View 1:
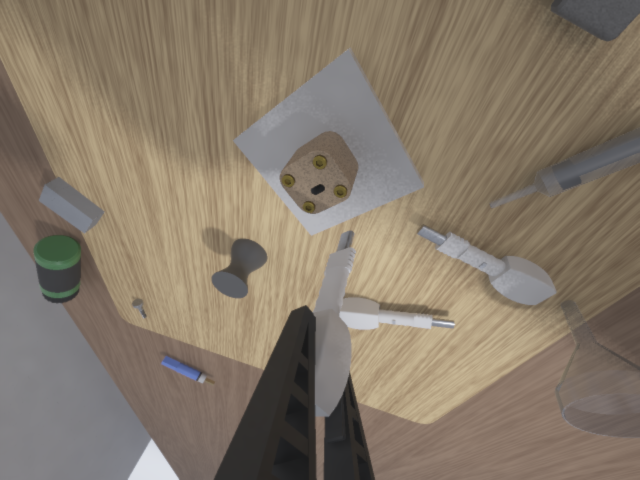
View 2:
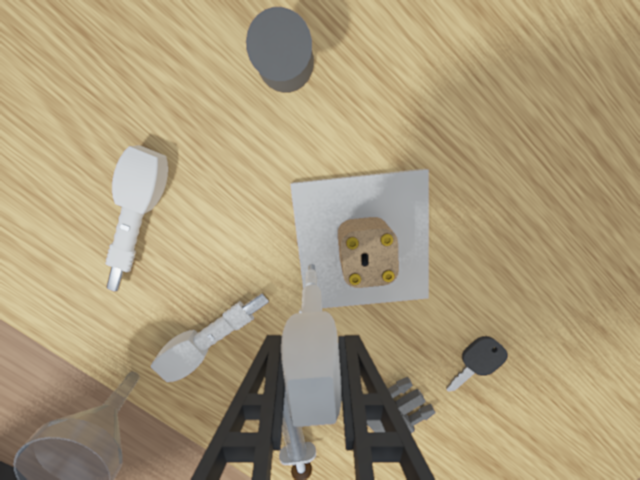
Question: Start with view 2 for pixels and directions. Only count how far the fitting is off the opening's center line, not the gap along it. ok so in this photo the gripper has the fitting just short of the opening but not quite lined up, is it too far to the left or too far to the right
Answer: too far to the left

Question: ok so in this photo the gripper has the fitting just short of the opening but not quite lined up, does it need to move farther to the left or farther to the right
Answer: farther to the right

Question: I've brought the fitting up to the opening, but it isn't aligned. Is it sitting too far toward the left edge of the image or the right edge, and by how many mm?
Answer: The left edge, 25 mm
